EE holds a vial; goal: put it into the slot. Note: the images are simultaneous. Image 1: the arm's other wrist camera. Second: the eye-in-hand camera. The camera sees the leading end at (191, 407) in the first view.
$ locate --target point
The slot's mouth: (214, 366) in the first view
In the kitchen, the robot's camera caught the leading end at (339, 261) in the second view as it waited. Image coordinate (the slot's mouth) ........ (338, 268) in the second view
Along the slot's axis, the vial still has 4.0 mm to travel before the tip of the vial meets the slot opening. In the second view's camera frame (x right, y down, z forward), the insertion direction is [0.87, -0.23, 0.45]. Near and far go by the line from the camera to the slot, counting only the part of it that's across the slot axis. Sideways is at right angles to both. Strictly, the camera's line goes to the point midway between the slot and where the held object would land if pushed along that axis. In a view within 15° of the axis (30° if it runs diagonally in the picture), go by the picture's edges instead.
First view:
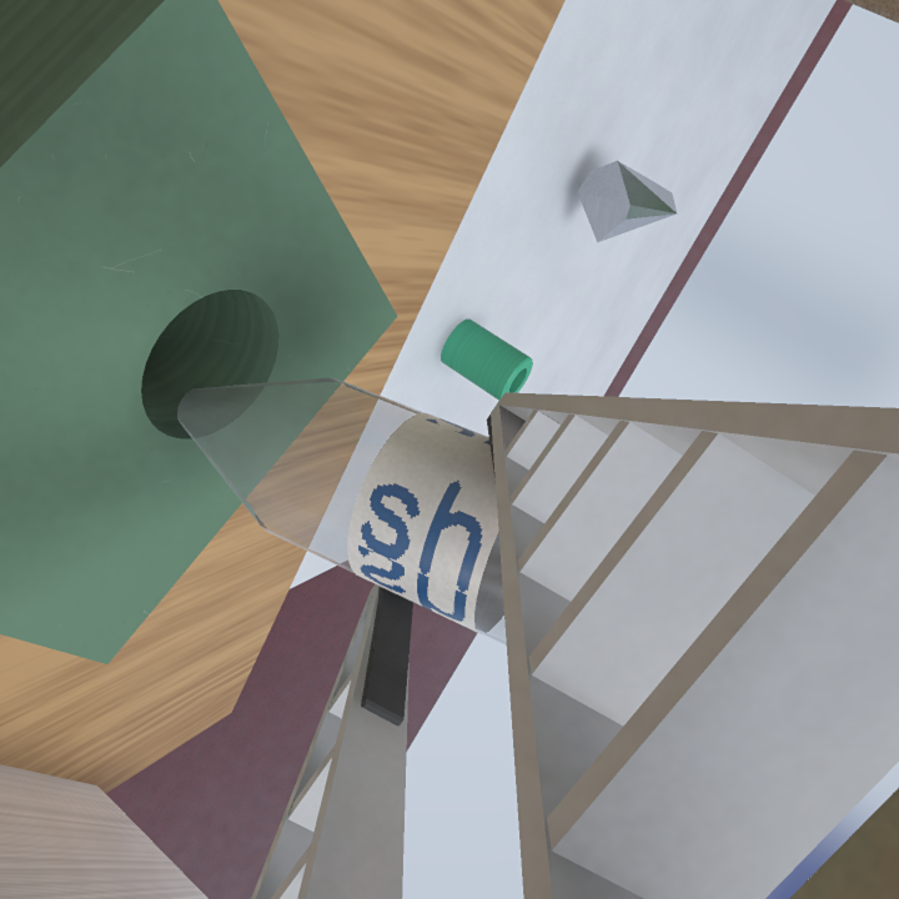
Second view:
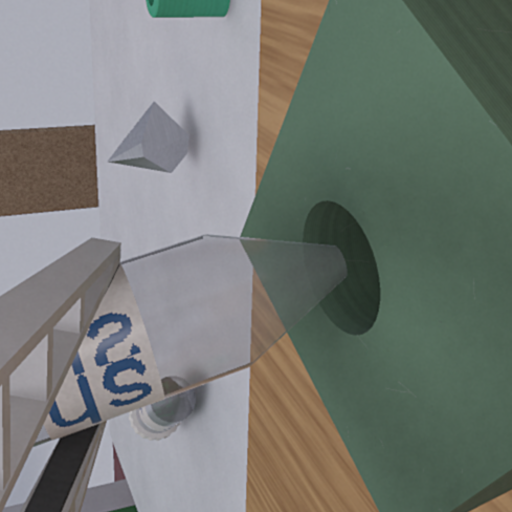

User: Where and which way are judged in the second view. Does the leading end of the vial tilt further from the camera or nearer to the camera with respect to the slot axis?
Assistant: Nearer
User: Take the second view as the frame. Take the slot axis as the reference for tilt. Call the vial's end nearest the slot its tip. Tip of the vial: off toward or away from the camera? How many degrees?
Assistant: Toward, 12°
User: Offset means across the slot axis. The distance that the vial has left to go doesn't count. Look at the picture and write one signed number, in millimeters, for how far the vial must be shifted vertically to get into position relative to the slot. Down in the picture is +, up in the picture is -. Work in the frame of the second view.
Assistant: +1.2 mm
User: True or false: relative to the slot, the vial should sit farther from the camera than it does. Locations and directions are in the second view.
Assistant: True
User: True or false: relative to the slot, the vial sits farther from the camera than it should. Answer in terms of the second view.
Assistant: False
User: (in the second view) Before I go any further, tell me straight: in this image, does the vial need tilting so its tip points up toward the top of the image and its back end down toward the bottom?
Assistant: No
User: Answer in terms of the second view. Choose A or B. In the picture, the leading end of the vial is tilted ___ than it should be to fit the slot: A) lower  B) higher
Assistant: B
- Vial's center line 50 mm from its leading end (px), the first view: (466, 525)
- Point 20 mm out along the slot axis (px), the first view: (295, 424)
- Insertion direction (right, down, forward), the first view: [-0.75, -0.50, 0.44]
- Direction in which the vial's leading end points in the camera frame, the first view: [-0.87, -0.35, 0.35]
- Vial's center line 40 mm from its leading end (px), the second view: (133, 332)
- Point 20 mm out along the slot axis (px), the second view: (250, 294)
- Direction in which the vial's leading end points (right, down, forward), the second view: [0.92, -0.30, 0.26]
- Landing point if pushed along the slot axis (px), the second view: (357, 256)
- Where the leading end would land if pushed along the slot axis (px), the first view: (176, 395)
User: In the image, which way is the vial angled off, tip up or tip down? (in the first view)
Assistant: Tip down
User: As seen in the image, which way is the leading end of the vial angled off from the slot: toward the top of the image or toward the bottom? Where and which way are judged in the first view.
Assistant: bottom
